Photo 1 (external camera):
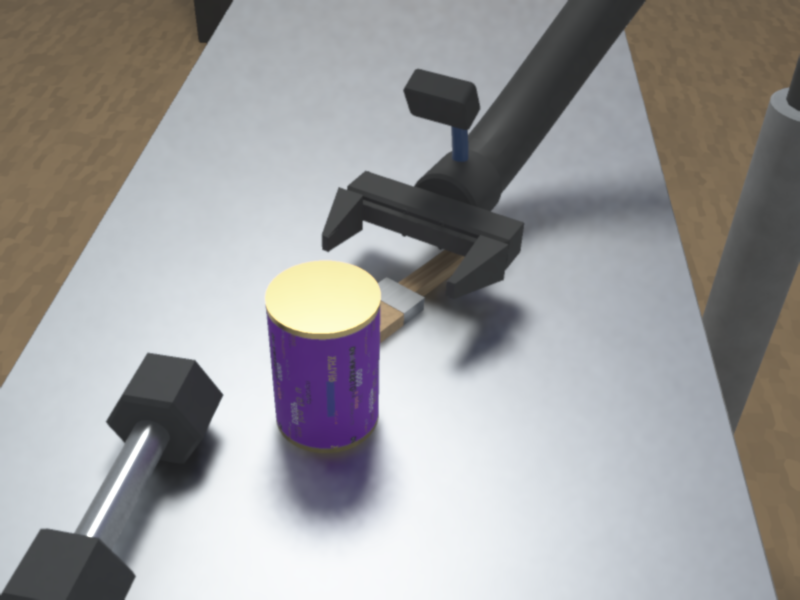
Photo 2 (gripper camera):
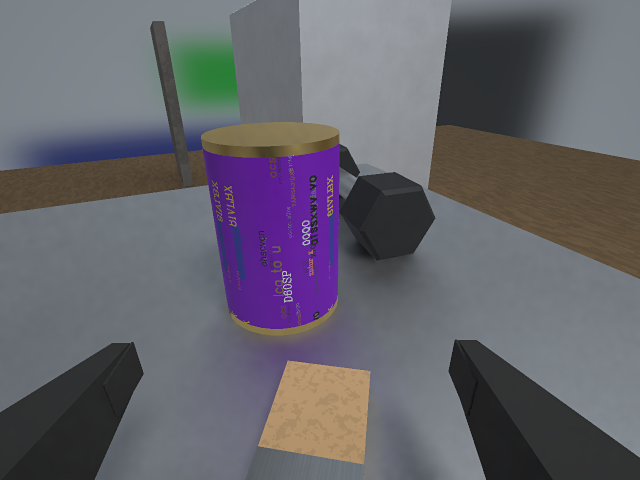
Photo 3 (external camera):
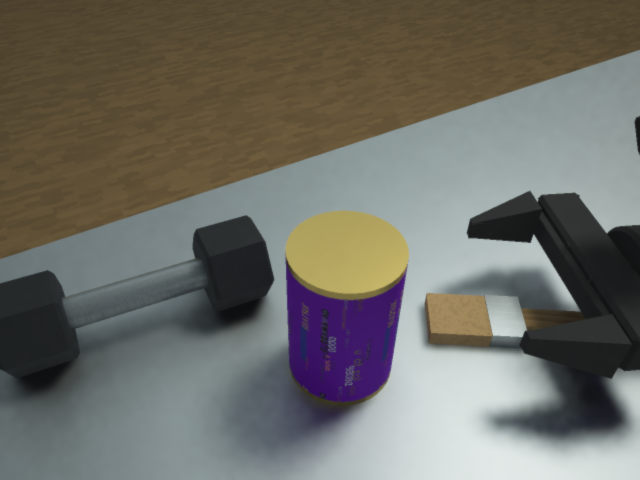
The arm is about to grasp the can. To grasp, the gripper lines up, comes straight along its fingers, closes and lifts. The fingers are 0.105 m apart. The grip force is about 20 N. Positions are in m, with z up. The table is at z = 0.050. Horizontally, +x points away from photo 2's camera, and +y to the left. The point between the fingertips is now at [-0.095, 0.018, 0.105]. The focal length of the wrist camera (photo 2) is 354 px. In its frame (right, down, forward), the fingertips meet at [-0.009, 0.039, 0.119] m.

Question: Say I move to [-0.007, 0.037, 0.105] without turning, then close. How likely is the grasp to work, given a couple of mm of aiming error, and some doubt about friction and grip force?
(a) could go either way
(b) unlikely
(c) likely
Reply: b

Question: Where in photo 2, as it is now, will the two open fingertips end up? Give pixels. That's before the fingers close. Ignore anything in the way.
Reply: [176, 240] and [364, 238]

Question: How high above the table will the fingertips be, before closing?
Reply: 0.055 m
